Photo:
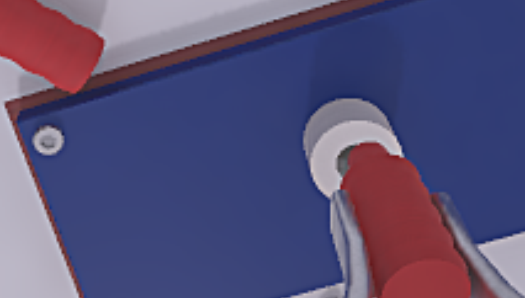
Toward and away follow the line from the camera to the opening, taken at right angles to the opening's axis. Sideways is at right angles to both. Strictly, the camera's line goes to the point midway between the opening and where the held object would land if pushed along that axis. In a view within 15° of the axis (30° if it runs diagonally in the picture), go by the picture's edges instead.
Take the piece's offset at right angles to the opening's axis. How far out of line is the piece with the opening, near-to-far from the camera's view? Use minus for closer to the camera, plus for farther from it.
-8.1 mm

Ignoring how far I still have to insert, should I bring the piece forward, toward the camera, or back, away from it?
I should bring it back.
